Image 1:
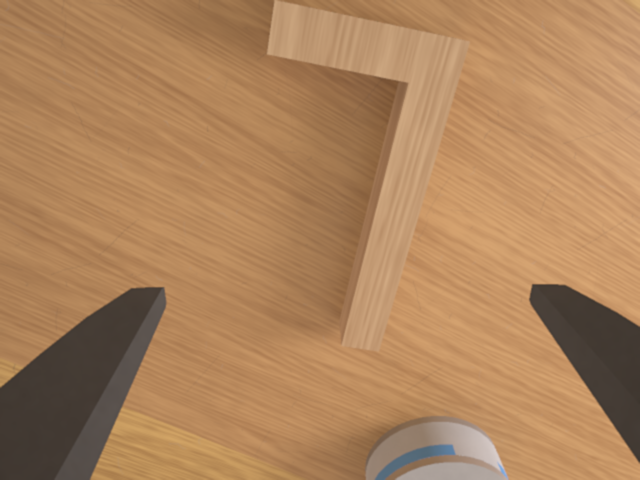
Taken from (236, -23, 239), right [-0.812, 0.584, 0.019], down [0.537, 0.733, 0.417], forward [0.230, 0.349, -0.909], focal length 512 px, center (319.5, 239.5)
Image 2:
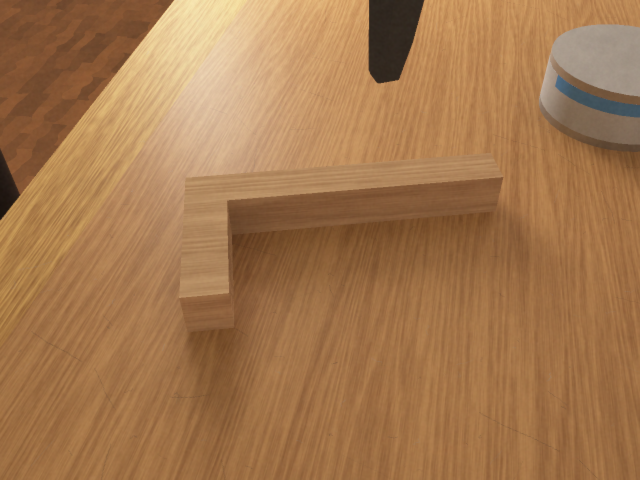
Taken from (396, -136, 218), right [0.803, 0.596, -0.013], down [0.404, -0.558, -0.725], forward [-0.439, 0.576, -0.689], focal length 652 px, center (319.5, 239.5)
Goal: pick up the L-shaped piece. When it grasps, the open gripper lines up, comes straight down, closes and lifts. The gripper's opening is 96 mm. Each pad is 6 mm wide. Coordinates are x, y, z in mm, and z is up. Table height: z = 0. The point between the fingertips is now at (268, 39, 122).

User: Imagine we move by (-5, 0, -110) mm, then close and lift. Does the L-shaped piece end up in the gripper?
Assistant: Yes.
